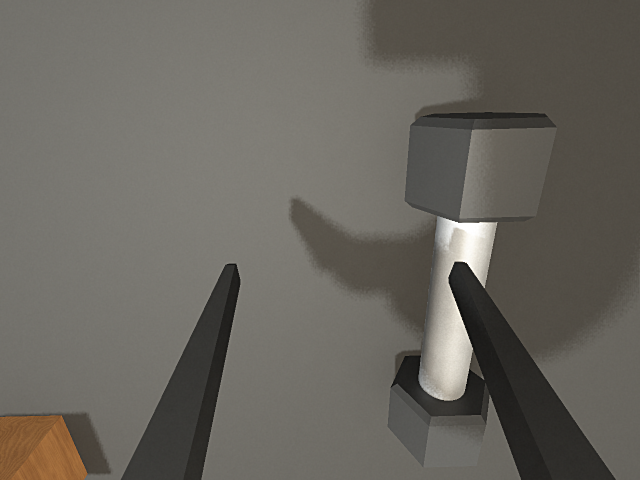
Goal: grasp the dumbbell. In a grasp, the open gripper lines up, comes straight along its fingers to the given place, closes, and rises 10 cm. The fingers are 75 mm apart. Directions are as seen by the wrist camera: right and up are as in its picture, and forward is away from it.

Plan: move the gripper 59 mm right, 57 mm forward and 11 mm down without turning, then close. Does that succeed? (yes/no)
yes
